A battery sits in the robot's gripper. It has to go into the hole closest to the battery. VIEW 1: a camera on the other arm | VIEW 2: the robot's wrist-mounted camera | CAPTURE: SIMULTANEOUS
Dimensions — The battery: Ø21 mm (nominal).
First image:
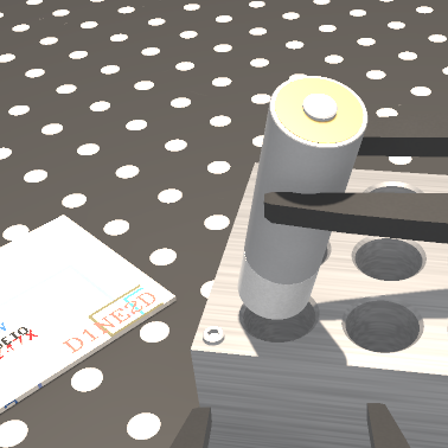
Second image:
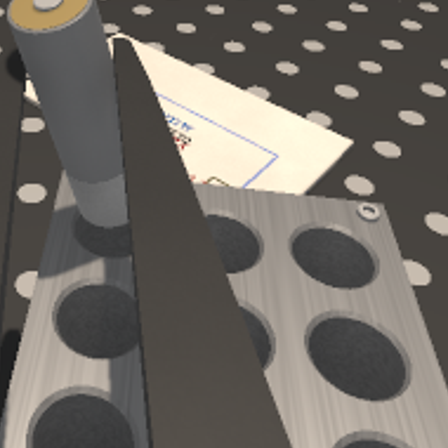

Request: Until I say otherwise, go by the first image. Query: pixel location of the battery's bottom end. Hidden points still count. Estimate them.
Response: (274, 288)

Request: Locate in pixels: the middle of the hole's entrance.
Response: (279, 313)

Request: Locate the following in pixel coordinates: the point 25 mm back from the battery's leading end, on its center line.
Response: (287, 236)

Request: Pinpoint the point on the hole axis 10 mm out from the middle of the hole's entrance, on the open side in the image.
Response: (278, 288)

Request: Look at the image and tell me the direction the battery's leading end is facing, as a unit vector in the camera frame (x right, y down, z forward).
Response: [-0.15, 0.53, 0.83]

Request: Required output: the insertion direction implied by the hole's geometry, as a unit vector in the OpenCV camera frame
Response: [0.03, 0.74, 0.67]

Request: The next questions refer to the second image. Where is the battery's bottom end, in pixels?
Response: (113, 195)

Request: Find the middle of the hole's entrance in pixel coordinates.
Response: (112, 225)

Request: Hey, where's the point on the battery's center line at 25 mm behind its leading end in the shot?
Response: (93, 134)

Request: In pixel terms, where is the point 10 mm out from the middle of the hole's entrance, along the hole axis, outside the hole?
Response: (113, 197)

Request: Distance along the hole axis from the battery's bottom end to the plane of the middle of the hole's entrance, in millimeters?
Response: 9.9 mm

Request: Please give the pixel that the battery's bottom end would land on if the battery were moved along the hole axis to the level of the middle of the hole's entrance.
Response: (112, 222)

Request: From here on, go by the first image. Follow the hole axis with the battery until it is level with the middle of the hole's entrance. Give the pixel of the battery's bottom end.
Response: (275, 313)

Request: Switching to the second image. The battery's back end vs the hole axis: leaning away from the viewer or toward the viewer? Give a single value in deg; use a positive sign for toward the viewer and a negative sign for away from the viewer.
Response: 11.7

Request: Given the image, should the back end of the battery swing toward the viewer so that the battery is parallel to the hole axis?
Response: No

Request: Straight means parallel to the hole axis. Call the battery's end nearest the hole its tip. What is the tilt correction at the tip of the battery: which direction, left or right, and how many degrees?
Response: Left, 13.9°

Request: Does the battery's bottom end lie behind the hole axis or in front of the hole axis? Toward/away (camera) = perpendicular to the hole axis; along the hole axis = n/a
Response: Behind

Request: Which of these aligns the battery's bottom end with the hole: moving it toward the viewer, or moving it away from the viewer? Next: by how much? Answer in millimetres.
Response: Toward, 1.1 mm

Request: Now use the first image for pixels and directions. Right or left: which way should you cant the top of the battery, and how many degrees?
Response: Left, 9.4 degrees

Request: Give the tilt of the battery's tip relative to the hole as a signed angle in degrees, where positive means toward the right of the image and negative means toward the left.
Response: -9.4°
